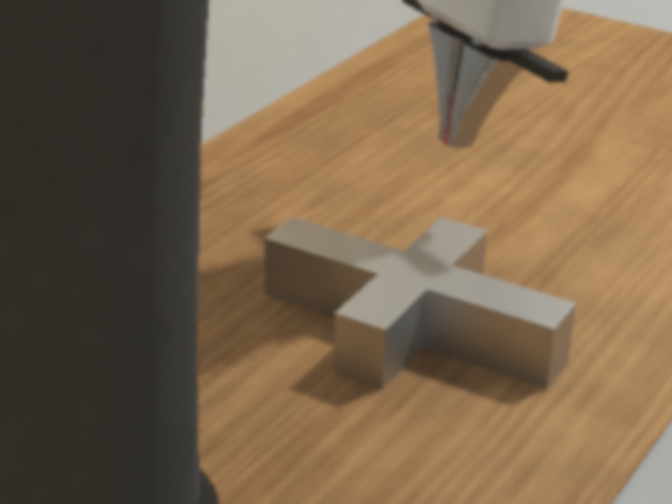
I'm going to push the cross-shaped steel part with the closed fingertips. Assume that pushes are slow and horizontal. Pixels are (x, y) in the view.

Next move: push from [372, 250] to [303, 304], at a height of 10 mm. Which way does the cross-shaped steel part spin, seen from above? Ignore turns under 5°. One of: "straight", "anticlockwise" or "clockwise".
anticlockwise
